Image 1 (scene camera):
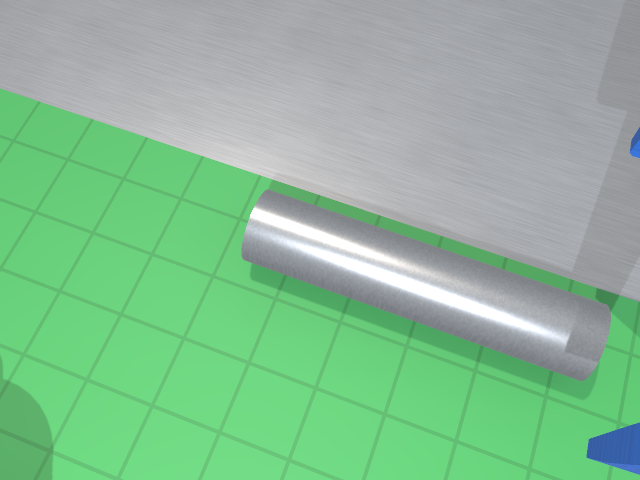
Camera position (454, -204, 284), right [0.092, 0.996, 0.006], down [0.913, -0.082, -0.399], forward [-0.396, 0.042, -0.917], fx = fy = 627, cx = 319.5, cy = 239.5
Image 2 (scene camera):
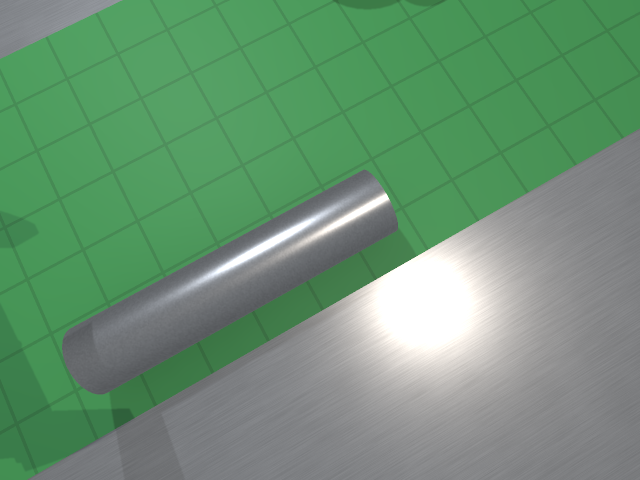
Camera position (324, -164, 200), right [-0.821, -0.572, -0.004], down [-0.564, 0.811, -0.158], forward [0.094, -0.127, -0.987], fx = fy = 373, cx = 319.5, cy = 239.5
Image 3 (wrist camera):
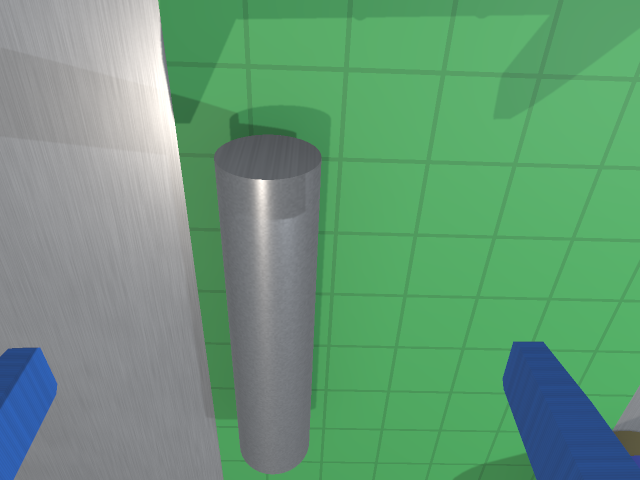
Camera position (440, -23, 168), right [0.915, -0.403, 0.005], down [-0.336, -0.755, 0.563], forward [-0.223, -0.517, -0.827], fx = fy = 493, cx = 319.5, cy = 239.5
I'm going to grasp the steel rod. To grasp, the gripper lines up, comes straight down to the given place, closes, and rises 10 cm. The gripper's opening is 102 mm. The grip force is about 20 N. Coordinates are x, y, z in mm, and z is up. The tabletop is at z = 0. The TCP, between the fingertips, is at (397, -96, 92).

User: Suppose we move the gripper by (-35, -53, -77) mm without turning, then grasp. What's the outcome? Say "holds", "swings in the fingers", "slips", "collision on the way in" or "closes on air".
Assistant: holds

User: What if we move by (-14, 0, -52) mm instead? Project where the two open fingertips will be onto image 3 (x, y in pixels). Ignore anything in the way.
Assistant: (87, 251) and (410, 247)

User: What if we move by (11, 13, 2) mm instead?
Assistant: (42, 319) and (552, 312)
